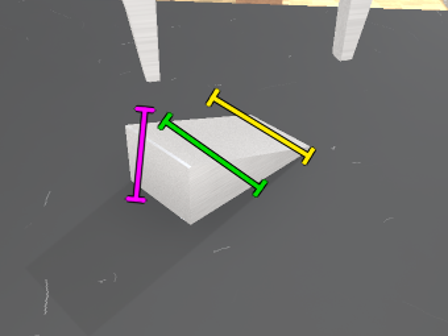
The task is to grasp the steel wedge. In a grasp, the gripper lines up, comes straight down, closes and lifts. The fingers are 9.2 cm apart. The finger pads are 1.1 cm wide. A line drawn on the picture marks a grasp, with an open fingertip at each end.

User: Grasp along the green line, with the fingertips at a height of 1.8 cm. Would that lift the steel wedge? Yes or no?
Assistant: Yes
